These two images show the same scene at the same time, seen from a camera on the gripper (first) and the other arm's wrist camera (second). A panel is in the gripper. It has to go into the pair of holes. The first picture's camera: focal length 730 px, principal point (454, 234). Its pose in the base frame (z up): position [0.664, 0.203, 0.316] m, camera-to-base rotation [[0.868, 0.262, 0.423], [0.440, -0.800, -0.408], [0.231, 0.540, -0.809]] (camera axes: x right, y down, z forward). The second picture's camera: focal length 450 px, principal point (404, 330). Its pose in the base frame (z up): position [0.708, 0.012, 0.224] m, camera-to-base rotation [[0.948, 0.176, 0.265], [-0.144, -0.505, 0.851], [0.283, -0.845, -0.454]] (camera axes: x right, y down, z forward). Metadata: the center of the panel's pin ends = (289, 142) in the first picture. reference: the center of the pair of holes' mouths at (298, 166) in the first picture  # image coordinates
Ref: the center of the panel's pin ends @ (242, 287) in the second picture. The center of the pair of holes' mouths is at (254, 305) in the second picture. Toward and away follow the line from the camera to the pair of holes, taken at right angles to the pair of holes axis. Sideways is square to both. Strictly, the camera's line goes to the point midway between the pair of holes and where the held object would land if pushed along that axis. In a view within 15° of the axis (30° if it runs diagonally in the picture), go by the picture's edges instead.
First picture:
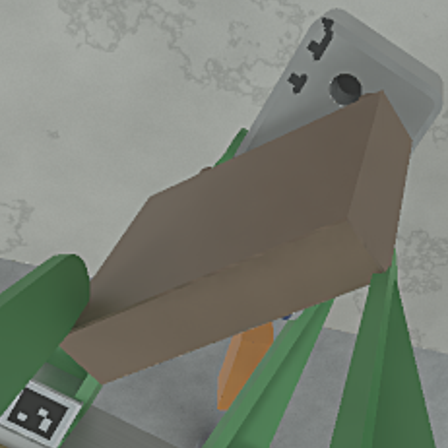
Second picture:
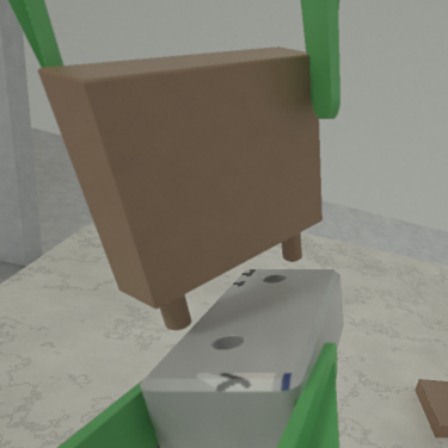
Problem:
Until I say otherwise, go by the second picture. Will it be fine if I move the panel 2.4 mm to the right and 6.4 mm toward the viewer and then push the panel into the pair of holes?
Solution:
Not yet. Tilt the panel's back end 12 degrees away from the viewer, pivoting on its leading end. Turn it 29 degrees anticlockwise, as seen from its back end. Then make that move, and guide it straight in.
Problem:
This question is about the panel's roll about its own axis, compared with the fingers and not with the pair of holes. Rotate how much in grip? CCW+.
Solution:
-25°
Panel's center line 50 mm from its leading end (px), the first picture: (225, 282)
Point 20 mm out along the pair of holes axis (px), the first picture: (280, 195)
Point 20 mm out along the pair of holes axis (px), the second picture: (243, 236)
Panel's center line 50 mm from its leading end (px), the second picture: (210, 97)
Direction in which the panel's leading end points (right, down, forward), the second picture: [-0.08, 0.78, 0.62]
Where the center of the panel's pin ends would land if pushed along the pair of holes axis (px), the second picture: (244, 298)
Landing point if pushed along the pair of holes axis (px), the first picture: (292, 138)
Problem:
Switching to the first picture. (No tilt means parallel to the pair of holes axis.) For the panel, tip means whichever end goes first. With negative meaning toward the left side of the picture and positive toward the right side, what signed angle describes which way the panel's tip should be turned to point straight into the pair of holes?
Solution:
-2°
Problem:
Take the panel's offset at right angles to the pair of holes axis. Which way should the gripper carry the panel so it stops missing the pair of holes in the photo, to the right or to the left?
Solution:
It should carry it to the right.
